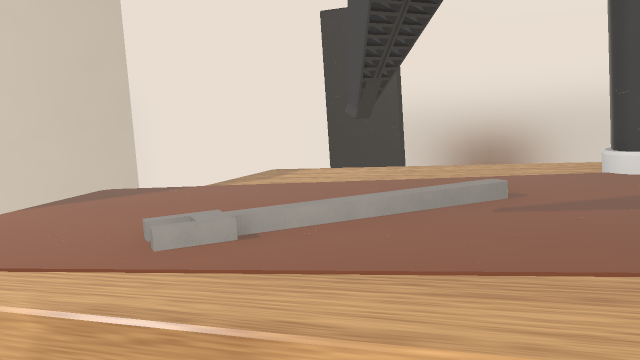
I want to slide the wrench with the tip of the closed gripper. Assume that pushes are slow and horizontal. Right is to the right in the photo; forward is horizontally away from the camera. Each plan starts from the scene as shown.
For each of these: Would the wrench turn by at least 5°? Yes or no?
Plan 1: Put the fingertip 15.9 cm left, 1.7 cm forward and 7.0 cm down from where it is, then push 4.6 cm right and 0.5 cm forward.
No
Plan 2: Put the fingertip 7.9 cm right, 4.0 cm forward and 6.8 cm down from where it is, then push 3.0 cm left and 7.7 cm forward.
Yes
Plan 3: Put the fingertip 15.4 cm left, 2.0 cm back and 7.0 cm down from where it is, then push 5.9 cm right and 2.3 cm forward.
No
